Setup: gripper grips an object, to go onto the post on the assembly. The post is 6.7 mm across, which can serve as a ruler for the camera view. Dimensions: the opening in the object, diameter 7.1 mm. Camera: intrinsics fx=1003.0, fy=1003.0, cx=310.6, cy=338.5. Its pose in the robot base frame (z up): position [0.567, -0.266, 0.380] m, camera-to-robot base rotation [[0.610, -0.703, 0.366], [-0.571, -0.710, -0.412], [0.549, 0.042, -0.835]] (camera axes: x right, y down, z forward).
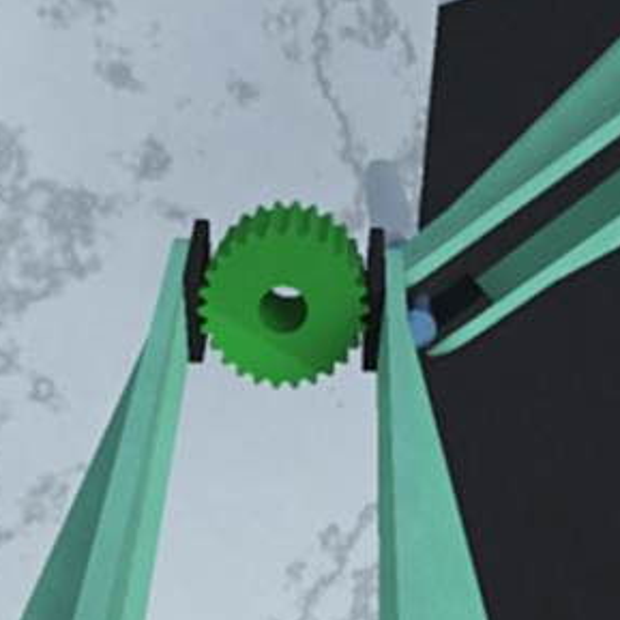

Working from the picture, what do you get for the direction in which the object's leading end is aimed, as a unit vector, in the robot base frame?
[0.60, -0.16, -0.79]
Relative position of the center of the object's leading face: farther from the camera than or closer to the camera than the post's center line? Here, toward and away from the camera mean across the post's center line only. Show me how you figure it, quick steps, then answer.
Leading end at (288,275), post at (416,331)
Gap along the axis ≈ 4.9 mm
Pushed straight on, it lands at (290,266)
Its miss has a component of 71.6 px closer to the camera
Scale that way ≈ 5.78 px/mm
Offset = 71.6 / 5.78 = 12.4 mm
Answer: closer
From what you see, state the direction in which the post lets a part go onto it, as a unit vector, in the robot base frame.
[0.60, -0.16, -0.79]
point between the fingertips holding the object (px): (288,265)
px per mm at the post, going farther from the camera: 5.7
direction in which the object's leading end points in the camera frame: [0.02, -0.34, 0.94]
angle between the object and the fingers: 24°
